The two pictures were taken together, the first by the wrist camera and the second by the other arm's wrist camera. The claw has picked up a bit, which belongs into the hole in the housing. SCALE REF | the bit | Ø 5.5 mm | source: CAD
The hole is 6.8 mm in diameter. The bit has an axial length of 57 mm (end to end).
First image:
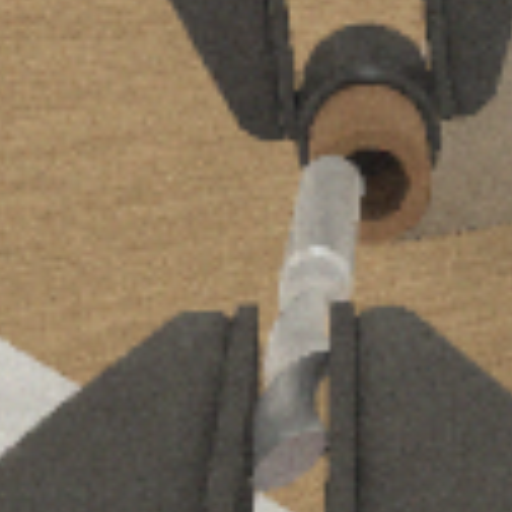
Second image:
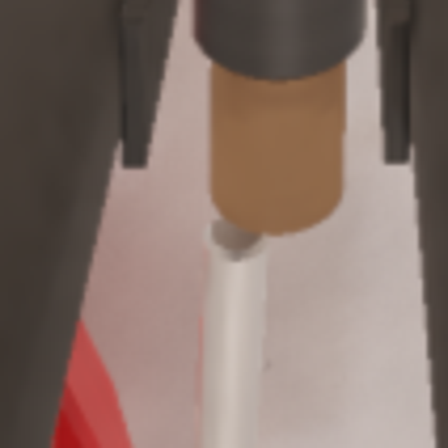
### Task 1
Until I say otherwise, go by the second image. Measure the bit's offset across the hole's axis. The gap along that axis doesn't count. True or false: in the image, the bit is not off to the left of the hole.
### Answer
False
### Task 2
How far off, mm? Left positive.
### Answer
3.4 mm
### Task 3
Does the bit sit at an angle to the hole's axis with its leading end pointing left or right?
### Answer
Right
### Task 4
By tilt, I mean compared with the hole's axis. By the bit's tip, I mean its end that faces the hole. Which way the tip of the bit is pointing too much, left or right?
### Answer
It points too much to the right.
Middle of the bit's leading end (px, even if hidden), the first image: [331, 183]
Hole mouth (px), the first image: [370, 185]
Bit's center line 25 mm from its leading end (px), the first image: [316, 279]
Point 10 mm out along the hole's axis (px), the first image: [371, 218]
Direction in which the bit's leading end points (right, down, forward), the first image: [-0.01, -0.13, 0.99]
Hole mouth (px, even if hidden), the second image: [277, 191]
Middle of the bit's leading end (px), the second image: [236, 231]
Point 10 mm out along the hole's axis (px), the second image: [275, 289]
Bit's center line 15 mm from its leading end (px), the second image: [228, 376]
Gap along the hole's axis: 2.9 mm
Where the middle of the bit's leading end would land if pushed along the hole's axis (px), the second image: [236, 202]
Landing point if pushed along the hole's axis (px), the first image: [331, 174]
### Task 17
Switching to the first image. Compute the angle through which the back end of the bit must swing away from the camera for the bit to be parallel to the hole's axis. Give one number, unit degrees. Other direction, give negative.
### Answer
-1
